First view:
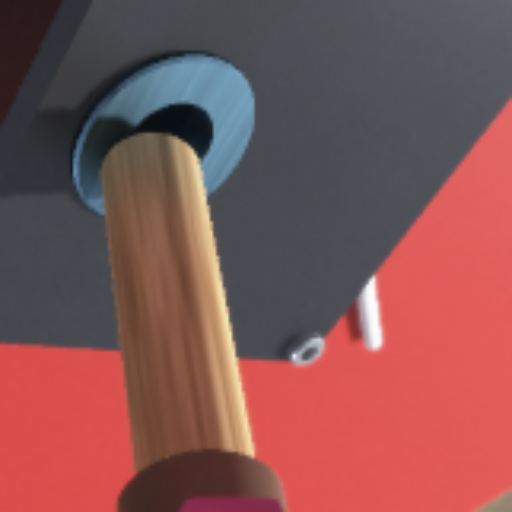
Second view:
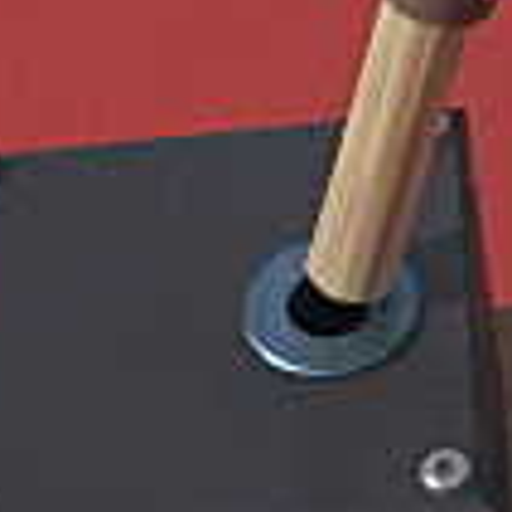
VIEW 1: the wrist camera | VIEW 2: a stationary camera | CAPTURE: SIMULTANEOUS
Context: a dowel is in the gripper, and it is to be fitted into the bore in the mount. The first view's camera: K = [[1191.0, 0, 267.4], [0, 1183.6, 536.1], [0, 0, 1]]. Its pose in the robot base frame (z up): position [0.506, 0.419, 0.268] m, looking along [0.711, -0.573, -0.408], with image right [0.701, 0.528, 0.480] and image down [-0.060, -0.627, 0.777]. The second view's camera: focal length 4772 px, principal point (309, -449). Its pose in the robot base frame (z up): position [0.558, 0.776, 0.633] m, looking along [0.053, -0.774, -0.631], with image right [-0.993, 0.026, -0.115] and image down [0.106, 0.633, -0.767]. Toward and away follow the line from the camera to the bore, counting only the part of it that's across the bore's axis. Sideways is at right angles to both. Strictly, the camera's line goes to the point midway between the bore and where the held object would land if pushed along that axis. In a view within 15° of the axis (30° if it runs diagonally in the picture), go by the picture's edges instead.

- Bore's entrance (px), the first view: (168, 146)
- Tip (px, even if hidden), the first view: (149, 167)
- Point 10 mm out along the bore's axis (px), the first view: (208, 204)
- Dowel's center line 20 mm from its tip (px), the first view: (168, 291)
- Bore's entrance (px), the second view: (331, 302)
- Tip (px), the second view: (347, 279)
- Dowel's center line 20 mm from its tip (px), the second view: (383, 160)
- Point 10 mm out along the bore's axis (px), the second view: (322, 249)
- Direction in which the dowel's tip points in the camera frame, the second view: [-0.22, 0.83, 0.52]
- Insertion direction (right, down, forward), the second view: [0.12, 0.77, 0.63]
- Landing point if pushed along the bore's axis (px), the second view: (349, 288)
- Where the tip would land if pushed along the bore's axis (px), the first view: (143, 157)
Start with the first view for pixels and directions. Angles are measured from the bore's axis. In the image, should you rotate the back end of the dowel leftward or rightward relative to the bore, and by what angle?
Rightward, 16°
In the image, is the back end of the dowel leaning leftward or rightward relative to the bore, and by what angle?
Leftward, 16°
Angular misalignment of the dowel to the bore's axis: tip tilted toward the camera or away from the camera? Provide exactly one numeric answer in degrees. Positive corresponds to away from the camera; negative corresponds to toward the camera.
13
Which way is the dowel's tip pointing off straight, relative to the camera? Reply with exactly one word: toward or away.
away
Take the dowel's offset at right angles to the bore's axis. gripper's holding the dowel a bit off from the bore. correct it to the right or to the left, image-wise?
to the right
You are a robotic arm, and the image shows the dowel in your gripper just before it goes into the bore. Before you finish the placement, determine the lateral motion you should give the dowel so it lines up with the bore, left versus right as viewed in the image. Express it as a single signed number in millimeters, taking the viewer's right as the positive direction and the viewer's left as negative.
+3.0 mm
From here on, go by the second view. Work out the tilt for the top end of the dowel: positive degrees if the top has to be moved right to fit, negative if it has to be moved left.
-20°
